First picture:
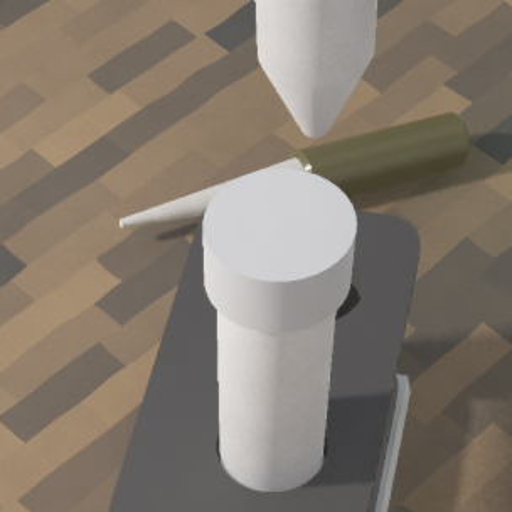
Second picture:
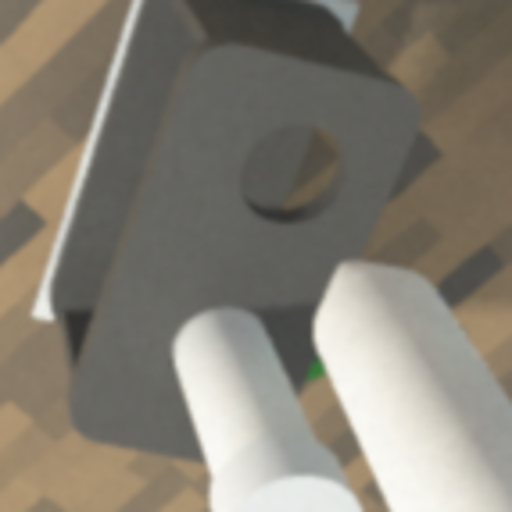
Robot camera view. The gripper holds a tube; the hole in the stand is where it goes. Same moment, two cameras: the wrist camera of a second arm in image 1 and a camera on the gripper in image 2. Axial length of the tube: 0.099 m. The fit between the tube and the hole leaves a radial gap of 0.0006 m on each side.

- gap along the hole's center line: 38.5 mm
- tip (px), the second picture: x=350, y=274
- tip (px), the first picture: x=315, y=128
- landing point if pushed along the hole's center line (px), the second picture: x=288, y=174
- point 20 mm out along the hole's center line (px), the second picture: x=324, y=222
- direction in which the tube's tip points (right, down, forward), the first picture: [0.16, 0.55, 0.82]
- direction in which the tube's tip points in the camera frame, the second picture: [0.00, -0.49, 0.87]
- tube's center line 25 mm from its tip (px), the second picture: x=396, y=356
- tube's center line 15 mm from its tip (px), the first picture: x=315, y=53
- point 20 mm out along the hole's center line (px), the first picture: x=316, y=208
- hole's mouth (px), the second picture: x=294, y=175
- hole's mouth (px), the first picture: x=311, y=284
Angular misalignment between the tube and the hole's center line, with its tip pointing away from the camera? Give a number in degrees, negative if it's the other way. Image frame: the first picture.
-0.6
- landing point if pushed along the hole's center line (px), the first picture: x=306, y=284
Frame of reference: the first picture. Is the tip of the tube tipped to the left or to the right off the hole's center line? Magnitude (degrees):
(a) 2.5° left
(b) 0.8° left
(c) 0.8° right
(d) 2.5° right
d
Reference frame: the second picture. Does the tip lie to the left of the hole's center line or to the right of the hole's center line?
left
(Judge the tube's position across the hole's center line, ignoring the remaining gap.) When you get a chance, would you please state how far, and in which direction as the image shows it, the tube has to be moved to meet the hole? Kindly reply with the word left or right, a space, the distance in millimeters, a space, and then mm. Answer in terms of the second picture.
right 1.0 mm
